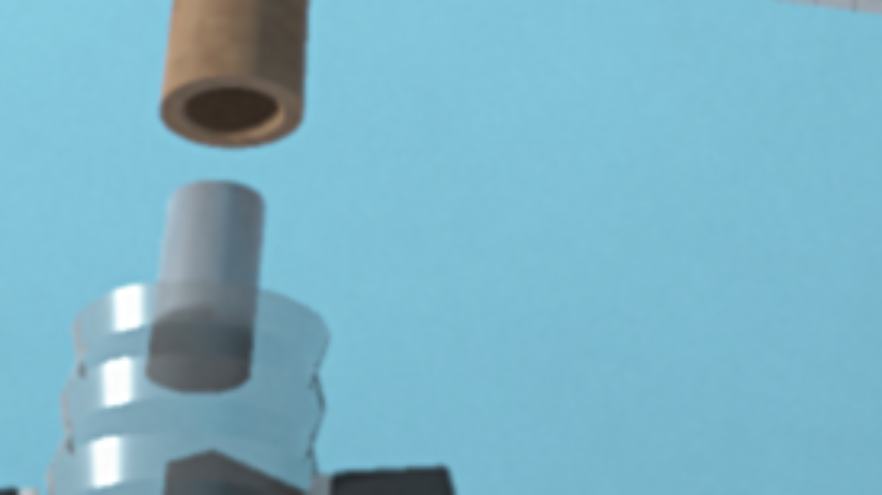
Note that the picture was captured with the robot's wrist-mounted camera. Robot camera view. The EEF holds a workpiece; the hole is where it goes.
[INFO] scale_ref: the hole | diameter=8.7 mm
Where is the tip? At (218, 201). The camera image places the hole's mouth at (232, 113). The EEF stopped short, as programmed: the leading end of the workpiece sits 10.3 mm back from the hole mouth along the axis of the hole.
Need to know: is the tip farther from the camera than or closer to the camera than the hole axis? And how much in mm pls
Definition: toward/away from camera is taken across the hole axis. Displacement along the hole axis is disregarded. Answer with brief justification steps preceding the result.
Tip at (218, 201), hole at (232, 113)
Gap along the axis ≈ 10.3 mm
Pushed straight in, it lands at (227, 93)
Its miss has a component of 20.1 px closer to the camera
Scale that way ≈ 5.66 px/mm
Offset = 20.1 / 5.66 = 3.6 mm
Answer: 3.6 mm closer
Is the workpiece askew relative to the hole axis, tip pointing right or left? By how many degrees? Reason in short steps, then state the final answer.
Tip at (218, 201)
20 mm back along its center line: (189, 450)
If it were straight, that would be at (196, 450)
The difference has a component of 7.3 px left
At about 13.27 px/mm, that's 7.3 / 13.27 = 0.6 mm
Its rear end leans asin(0.6 / 20) = 2° that way, so its tip points right
Answer: 2° right
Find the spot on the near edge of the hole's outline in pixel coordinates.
(234, 89)
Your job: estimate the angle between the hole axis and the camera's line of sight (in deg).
61
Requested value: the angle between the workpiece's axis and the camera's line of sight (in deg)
64
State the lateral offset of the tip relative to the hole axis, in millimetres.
3.6
